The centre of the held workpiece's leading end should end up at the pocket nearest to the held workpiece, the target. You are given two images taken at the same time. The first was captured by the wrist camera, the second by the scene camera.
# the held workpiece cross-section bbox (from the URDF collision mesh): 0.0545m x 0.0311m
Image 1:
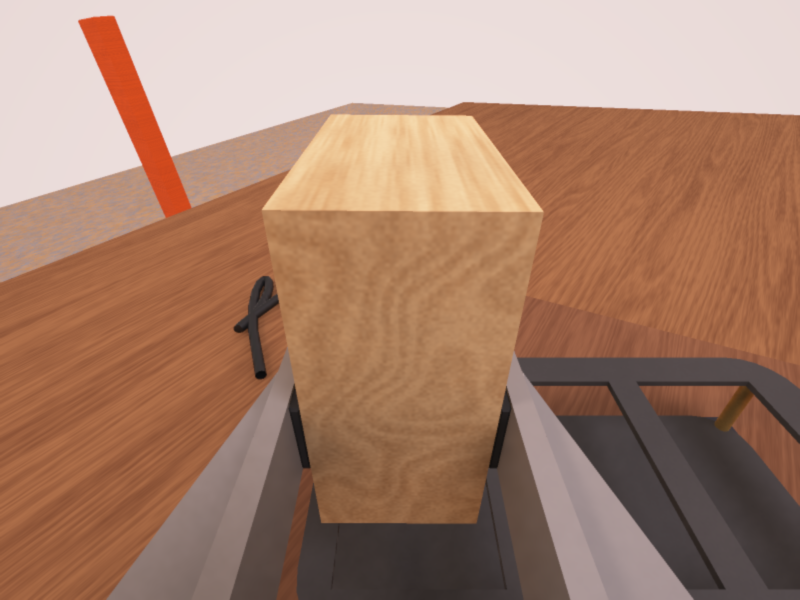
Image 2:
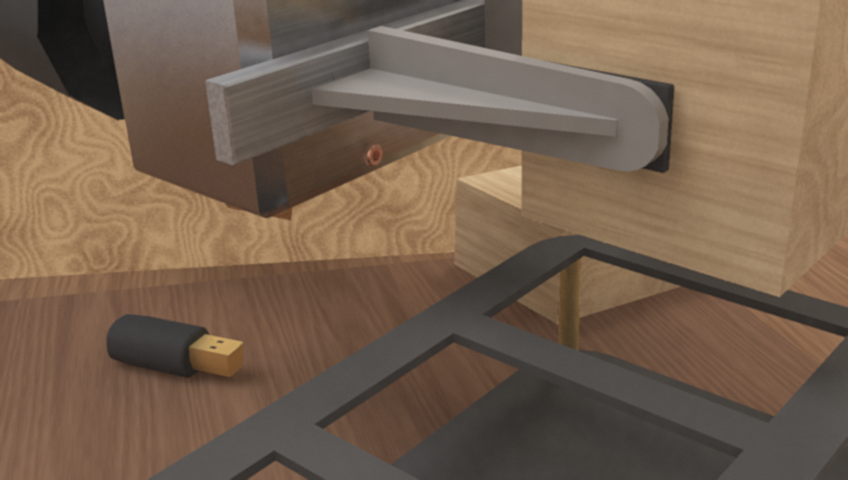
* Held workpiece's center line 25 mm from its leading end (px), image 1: (399, 339)
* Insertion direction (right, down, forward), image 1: [0.00, 0.82, 0.57]
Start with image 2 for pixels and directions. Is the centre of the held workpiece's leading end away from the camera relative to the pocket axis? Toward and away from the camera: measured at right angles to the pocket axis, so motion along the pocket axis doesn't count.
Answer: Yes
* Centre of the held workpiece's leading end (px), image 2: (679, 224)
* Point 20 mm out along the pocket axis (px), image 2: (667, 233)
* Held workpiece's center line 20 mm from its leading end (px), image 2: (687, 129)
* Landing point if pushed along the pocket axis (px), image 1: (399, 462)
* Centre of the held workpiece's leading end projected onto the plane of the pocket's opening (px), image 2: (673, 313)
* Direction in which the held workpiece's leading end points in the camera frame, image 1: [-0.01, 0.83, 0.56]
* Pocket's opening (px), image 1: (414, 462)
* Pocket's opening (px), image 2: (661, 321)
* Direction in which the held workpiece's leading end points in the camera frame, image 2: [0.04, 0.89, 0.45]
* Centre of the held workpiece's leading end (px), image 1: (399, 415)
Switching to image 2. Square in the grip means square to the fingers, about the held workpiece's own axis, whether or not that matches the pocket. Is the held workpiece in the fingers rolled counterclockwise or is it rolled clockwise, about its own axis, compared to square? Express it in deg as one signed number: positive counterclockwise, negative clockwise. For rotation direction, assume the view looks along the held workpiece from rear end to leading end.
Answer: 0
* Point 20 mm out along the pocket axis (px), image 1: (416, 416)
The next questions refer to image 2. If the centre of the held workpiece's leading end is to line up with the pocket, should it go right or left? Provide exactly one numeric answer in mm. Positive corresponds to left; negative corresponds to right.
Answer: 2
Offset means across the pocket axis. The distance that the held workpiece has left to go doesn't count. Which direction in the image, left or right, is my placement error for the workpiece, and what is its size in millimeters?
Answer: Right, 2 mm
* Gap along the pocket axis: 20 mm
